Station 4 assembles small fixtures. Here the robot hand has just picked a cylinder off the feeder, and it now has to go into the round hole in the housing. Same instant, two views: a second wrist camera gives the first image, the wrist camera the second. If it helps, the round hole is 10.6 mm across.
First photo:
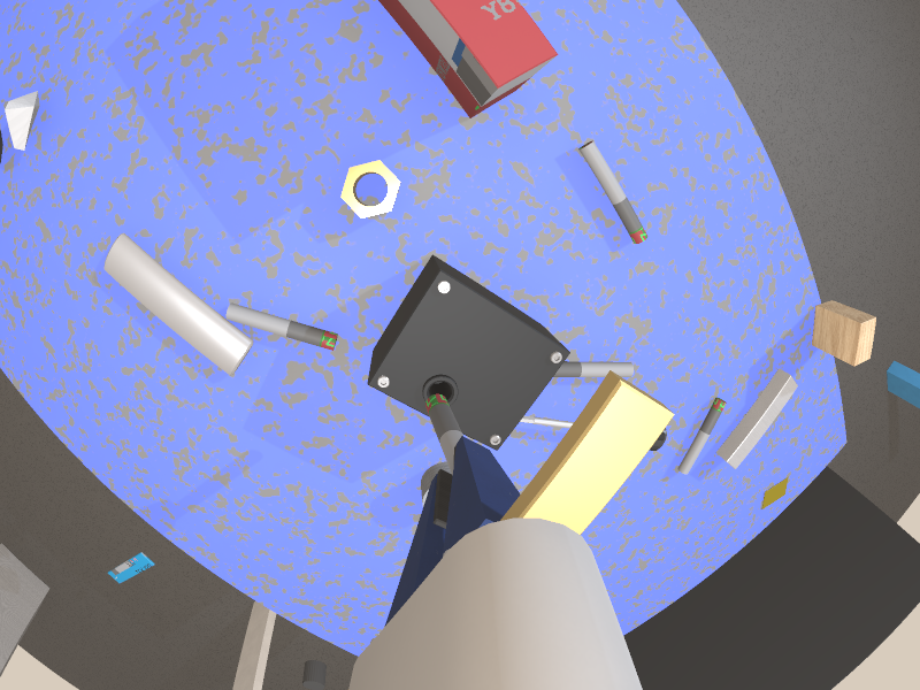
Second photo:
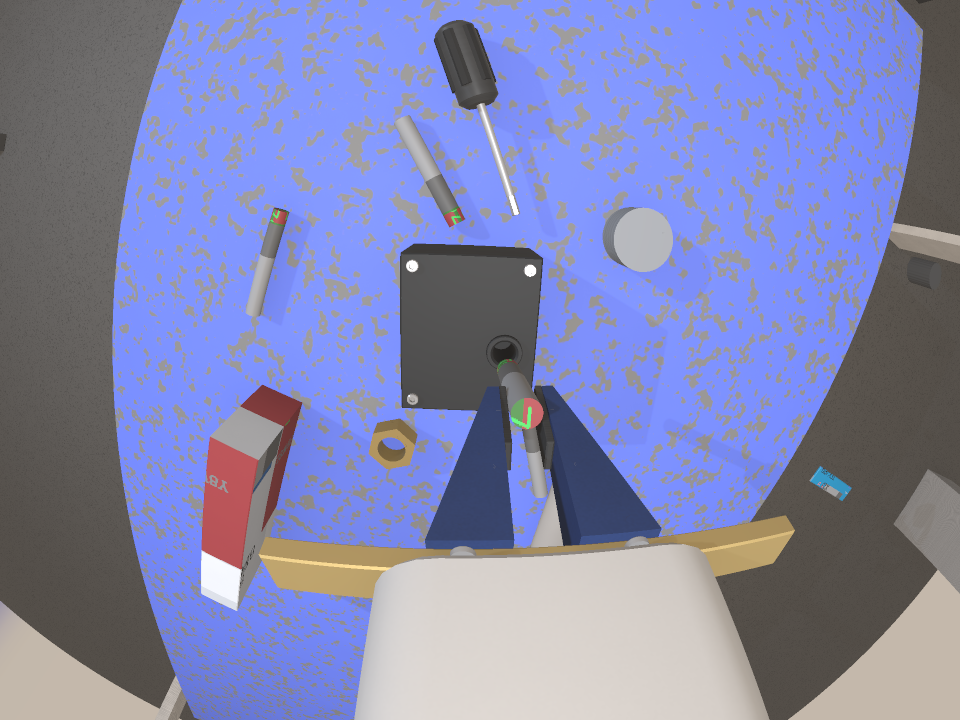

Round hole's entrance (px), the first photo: [440, 393]
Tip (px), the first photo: [436, 403]
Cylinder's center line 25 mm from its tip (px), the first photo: [450, 437]
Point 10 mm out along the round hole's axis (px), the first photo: [442, 403]
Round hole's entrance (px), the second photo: [504, 353]
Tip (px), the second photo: [508, 369]
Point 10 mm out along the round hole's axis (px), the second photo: [506, 361]
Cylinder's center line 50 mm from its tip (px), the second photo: [522, 402]
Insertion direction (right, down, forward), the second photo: [-0.02, -0.34, 0.94]
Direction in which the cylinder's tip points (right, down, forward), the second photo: [-0.02, -0.18, 0.98]
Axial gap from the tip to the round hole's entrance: 12 mm
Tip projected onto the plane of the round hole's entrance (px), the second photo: [505, 360]
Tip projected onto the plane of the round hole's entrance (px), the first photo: [434, 391]
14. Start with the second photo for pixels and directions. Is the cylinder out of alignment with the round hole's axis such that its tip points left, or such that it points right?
Left
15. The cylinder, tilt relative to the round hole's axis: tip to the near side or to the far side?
Far side
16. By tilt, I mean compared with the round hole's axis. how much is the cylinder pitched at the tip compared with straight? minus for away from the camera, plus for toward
-9°
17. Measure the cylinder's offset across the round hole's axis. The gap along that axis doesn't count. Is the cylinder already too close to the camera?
No
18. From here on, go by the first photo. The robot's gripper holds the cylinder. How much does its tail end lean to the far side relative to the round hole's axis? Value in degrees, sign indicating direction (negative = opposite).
6
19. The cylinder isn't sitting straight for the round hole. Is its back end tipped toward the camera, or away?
Away
